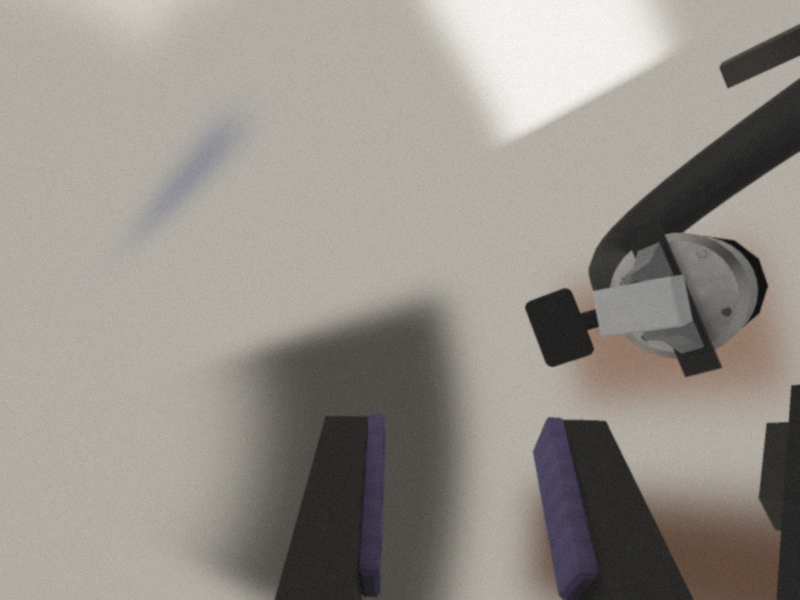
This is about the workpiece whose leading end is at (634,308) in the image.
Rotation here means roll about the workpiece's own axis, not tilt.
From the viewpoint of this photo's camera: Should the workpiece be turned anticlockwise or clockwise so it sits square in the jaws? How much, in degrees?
Anticlockwise, 11°

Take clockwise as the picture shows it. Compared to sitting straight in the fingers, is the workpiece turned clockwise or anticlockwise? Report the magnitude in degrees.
Clockwise, 11°

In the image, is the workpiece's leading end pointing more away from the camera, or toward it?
Toward

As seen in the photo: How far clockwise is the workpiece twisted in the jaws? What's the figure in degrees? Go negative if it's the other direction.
+11
